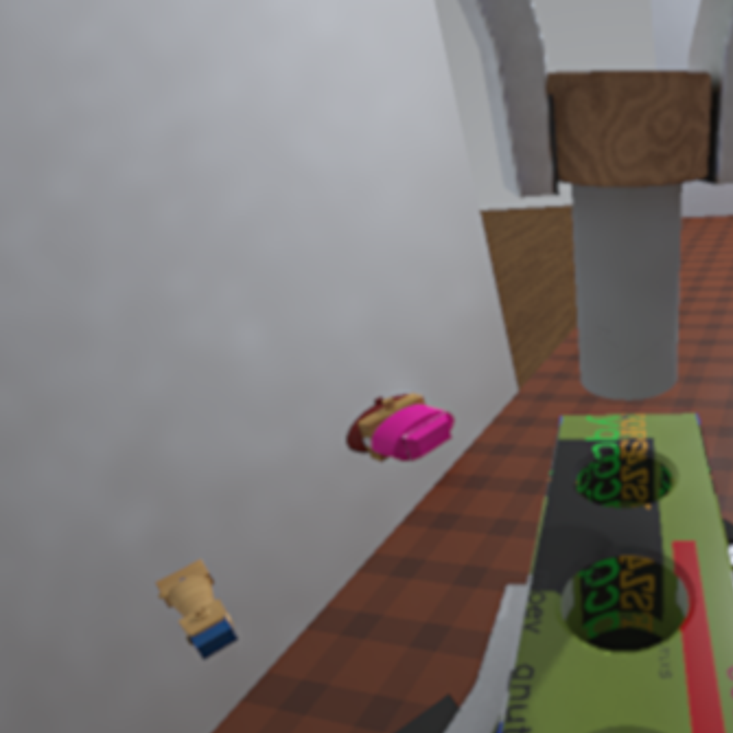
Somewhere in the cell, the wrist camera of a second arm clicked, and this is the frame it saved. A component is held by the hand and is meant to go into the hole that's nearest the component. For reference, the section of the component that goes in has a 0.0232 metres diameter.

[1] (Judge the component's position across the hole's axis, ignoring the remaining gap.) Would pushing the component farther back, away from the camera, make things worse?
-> No

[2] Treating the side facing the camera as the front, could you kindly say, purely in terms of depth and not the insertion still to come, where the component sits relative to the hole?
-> In front of it

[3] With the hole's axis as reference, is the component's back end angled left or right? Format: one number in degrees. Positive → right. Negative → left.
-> 0

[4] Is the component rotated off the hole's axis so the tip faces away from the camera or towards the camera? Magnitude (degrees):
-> 0°

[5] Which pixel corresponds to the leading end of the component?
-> (628, 377)

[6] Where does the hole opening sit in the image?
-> (624, 474)

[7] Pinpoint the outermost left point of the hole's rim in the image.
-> (576, 475)

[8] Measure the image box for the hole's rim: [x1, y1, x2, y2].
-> [576, 449, 673, 504]

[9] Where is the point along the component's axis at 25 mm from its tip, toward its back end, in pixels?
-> (627, 276)

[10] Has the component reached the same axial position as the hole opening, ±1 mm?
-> No

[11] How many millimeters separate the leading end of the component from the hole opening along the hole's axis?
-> 29.5 mm

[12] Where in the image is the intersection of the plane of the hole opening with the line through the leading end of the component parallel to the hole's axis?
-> (630, 478)

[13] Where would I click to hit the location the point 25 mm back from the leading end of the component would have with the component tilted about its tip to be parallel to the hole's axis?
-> (627, 276)
